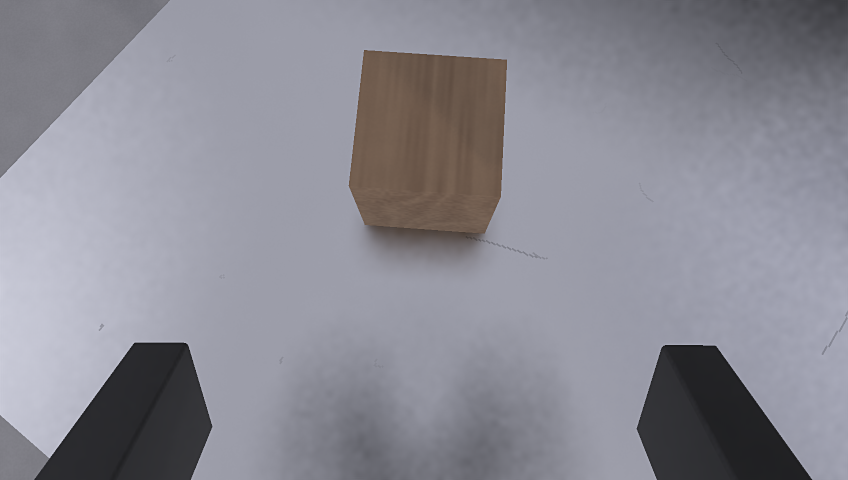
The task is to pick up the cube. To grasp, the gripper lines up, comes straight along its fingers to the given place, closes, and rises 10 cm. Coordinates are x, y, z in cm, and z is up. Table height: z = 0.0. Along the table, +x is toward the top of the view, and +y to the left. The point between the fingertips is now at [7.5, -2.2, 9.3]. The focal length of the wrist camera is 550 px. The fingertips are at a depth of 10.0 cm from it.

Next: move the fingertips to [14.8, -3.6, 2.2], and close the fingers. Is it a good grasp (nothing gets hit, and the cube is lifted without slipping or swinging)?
Yes

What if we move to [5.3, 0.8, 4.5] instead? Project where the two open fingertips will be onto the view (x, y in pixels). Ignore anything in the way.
[153, 467] and [468, 469]

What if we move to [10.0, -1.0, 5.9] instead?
[215, 278] and [538, 280]

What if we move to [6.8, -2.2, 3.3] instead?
[282, 404] and [566, 406]

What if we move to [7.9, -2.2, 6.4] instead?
[250, 365] and [598, 366]

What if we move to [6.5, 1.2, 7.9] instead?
[56, 435] and [460, 437]
